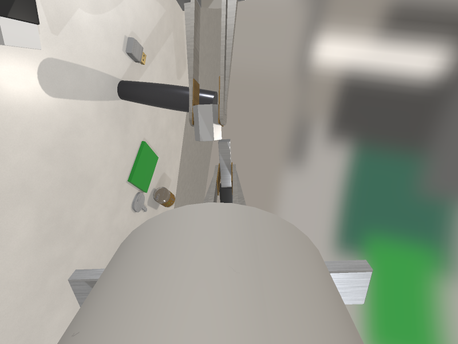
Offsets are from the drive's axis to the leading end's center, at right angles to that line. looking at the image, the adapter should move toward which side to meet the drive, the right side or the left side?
the right side
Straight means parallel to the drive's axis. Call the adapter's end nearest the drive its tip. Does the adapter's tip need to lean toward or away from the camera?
It needs to lean away from the camera.
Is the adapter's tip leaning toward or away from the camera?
It's leaning toward the camera.
